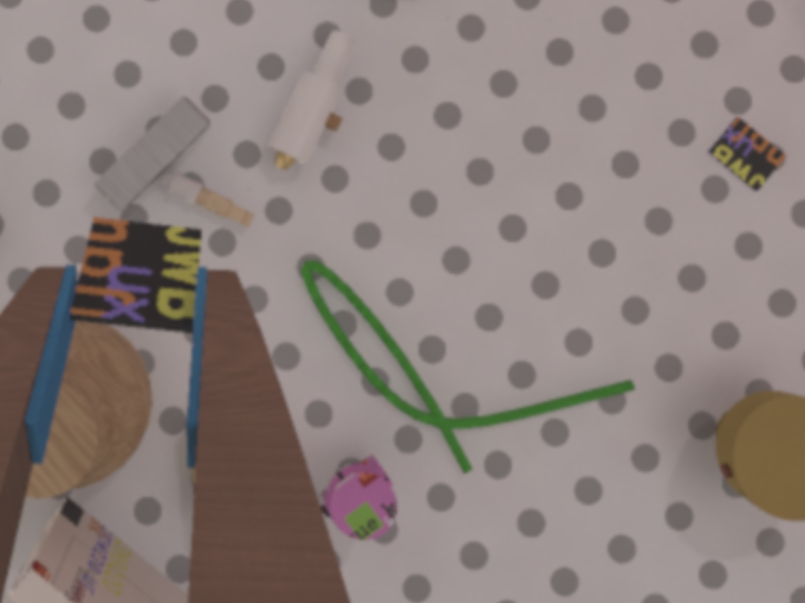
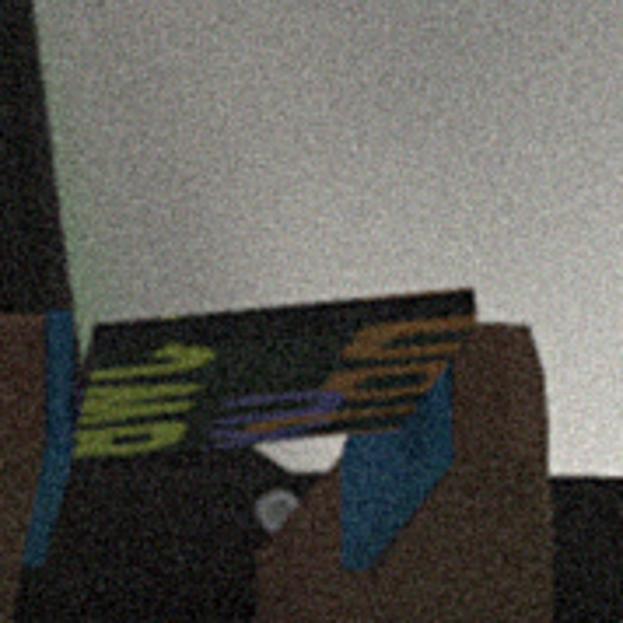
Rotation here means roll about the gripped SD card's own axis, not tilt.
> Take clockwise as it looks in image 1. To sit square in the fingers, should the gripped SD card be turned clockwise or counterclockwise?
counterclockwise
